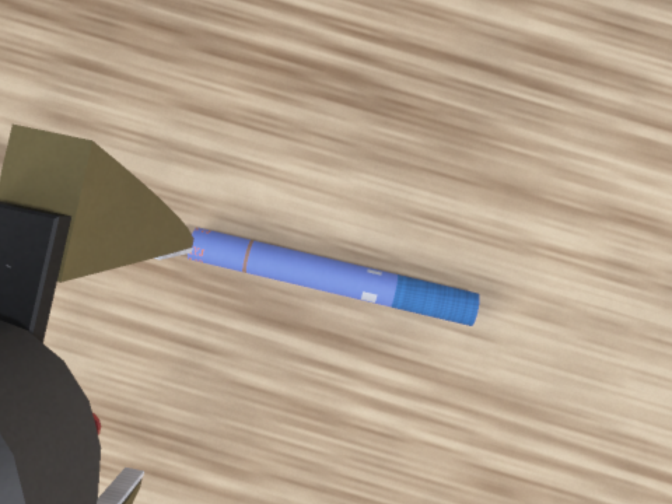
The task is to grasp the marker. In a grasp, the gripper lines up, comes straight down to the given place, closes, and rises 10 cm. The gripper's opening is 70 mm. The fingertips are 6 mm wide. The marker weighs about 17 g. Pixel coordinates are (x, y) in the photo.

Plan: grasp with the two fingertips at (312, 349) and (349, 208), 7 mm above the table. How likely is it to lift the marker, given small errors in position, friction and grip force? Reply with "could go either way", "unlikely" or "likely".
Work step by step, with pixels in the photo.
Way in: clear.
The fingers overlap it by 9 mm from their tips.
Width at the pads: 15 mm
Once gripped, the pads press on it head-on.
Weight: about 17 g
Center of mass: (334, 276), 1 mm horizontally from the middle of where it's gripped
The pads can hold that.
Answer: likely
